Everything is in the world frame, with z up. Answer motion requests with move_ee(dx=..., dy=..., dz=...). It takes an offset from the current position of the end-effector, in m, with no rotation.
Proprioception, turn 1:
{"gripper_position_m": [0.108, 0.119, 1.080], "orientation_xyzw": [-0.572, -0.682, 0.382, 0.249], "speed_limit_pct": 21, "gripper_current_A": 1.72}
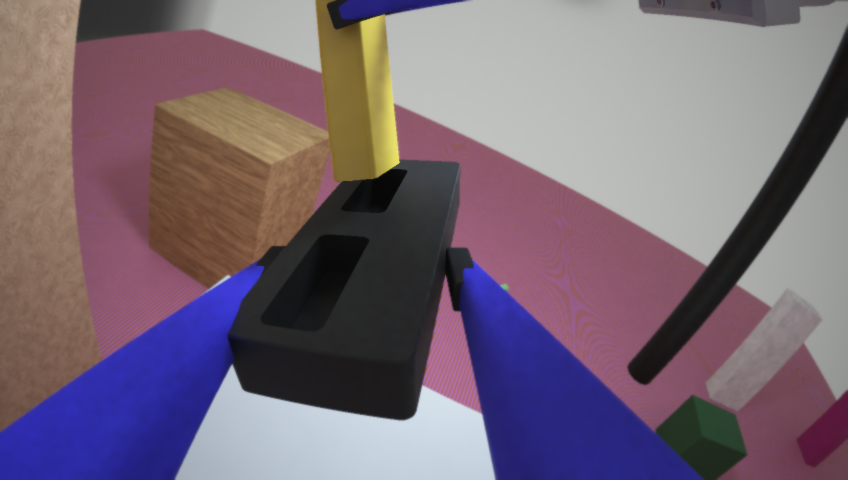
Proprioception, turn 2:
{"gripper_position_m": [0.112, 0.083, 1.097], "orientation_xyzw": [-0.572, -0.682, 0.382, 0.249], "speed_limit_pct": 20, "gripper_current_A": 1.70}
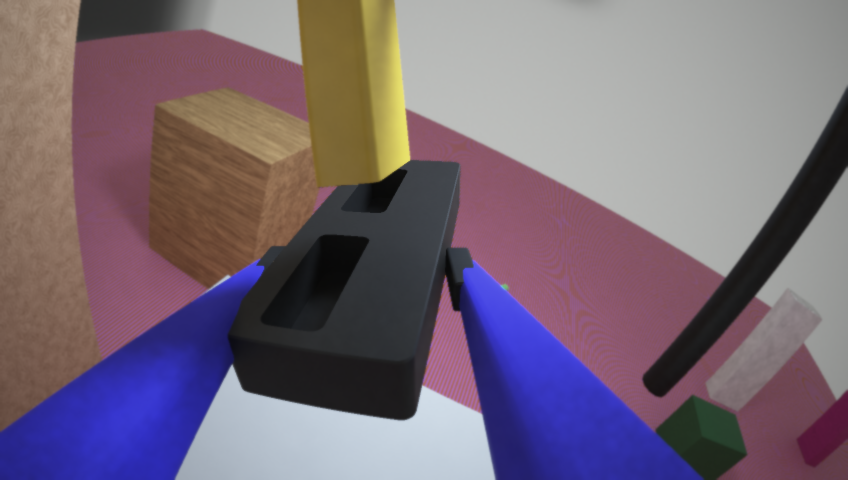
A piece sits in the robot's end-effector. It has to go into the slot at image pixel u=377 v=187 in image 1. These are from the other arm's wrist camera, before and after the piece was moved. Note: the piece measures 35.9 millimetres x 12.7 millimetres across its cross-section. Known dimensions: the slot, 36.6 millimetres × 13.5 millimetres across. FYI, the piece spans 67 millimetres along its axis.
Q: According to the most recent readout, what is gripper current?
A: 1.70 A
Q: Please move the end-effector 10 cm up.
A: move_ee(dx=0.000, dy=0.000, dz=0.100)
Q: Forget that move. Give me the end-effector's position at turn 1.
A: [0.108, 0.119, 1.080]
